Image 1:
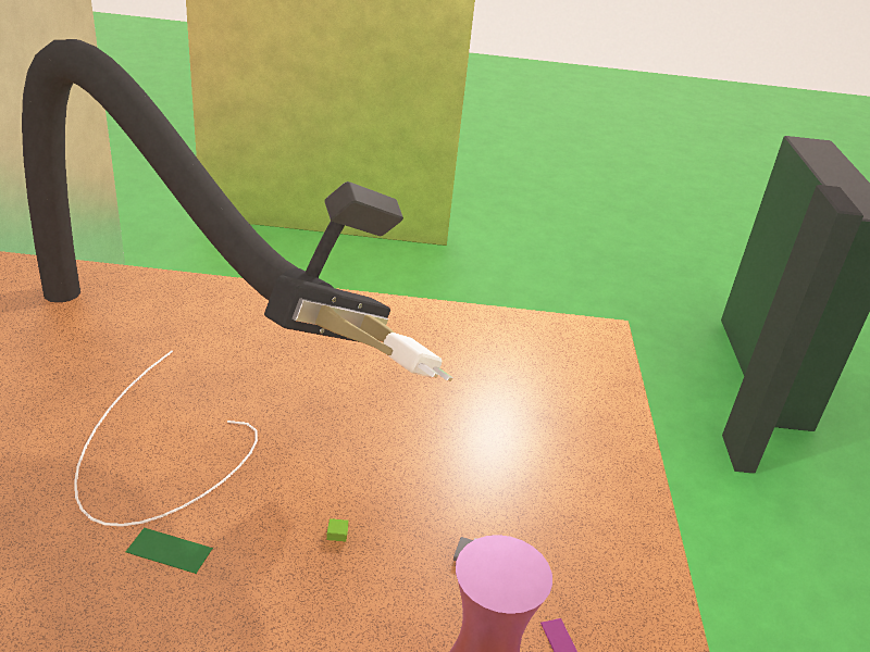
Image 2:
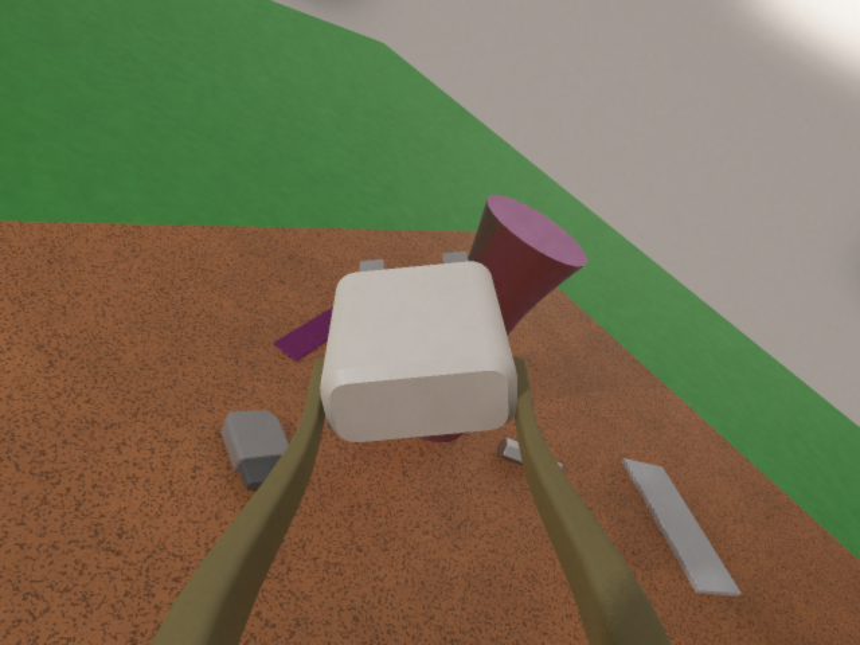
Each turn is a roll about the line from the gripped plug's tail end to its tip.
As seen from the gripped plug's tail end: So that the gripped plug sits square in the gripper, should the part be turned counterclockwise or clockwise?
Clockwise
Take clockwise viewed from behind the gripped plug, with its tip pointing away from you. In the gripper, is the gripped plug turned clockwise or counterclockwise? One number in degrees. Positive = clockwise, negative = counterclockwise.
-4.1
